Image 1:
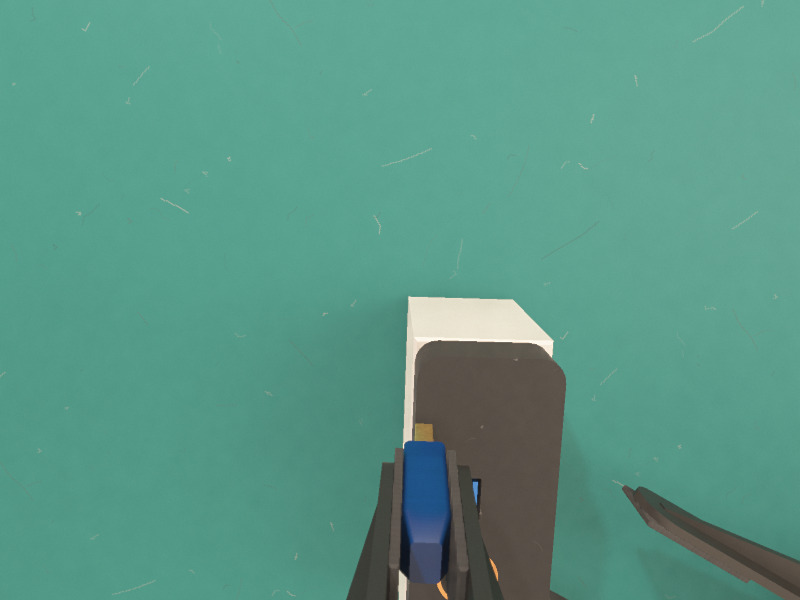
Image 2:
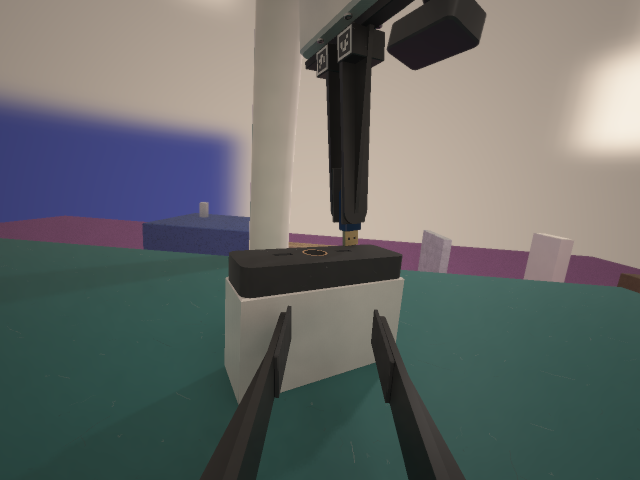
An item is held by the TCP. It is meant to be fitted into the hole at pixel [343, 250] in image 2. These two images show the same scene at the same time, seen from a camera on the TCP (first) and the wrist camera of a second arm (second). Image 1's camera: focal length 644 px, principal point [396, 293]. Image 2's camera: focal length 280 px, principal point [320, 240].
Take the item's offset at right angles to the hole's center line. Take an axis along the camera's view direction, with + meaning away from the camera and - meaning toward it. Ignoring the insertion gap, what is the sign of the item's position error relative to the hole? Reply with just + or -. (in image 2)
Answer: +
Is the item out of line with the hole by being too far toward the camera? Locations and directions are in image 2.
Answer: No
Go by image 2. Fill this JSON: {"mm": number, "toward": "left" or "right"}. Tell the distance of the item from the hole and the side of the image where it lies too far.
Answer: {"mm": 4.8, "toward": "right"}
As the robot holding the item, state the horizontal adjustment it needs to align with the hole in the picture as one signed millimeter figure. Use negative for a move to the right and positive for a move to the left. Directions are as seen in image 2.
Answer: +4.8 mm
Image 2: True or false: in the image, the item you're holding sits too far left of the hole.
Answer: False
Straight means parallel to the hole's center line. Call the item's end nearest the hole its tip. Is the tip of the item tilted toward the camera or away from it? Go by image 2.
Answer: away
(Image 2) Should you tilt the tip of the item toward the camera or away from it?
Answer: toward
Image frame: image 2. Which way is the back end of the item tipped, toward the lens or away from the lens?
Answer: Toward the lens
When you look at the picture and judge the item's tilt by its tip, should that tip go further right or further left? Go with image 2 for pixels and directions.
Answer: The tip should go further left.
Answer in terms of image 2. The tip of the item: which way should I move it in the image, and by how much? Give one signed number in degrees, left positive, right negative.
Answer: 5°
